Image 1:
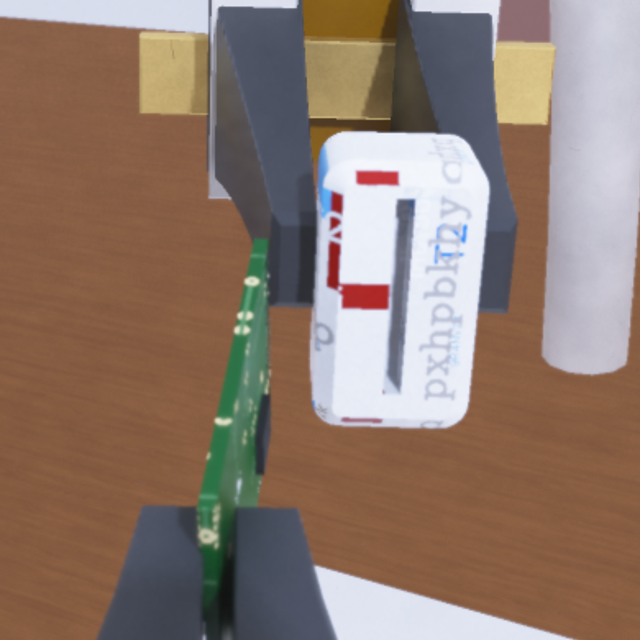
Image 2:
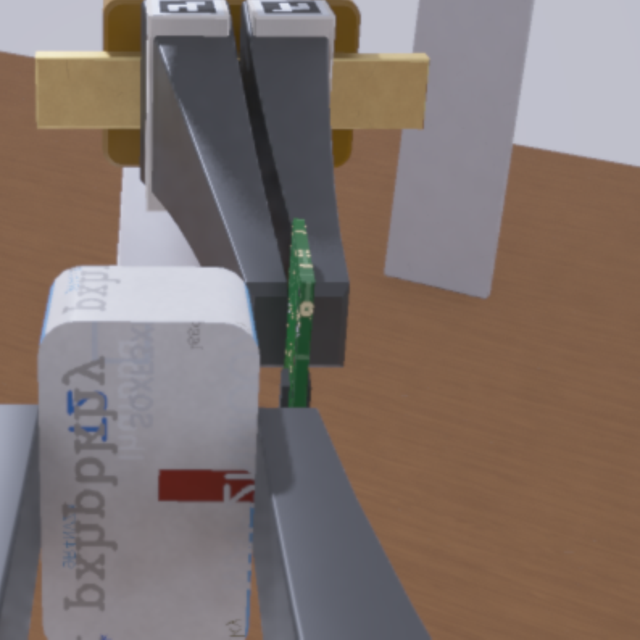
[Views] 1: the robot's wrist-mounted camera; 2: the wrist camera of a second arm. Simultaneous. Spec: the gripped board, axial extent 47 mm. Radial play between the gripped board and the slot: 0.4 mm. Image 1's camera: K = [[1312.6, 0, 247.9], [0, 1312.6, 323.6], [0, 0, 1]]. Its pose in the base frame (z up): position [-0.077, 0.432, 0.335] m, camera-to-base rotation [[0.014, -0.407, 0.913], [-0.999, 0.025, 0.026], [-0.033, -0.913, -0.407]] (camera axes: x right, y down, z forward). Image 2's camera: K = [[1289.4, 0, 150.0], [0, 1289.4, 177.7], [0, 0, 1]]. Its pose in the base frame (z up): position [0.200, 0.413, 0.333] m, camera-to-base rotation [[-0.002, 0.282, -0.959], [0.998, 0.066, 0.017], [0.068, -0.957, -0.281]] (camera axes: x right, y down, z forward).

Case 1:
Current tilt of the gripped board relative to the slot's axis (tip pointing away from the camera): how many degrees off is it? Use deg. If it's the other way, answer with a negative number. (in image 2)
-11

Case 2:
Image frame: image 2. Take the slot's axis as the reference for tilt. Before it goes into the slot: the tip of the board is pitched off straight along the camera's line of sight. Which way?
Toward the lens

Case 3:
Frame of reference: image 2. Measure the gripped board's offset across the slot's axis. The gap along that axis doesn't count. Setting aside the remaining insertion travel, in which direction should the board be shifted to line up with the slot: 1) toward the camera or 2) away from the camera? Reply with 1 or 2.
1

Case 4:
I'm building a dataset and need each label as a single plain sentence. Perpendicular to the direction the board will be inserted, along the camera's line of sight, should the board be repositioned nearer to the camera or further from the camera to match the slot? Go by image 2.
It should be repositioned nearer to the camera.

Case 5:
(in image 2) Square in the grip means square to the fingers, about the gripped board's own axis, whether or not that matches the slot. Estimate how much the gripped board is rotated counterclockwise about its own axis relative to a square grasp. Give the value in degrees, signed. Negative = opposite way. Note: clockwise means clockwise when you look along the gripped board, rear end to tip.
3

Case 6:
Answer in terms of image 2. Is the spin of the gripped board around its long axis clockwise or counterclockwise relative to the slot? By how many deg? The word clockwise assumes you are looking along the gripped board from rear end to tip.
Counterclockwise, 2°

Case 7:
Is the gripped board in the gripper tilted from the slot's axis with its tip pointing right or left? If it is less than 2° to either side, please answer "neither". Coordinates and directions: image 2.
Left

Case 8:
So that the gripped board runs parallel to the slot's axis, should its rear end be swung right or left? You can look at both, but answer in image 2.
Left
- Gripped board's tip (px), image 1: [263, 330]
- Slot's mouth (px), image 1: [398, 299]
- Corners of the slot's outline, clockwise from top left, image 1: [396, 198], [416, 198], [401, 395], [382, 394]
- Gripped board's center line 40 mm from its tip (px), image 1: [221, 560]
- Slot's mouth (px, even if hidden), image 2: [149, 408]
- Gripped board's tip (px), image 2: [299, 393]
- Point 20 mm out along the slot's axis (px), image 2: [150, 330]
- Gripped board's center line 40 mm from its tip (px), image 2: [293, 314]
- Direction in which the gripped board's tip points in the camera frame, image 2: [-0.09, 0.12, -0.99]
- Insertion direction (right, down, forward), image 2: [0.00, 0.30, -0.95]
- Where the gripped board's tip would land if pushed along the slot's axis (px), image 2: [306, 423]
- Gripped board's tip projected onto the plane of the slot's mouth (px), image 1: [263, 308]
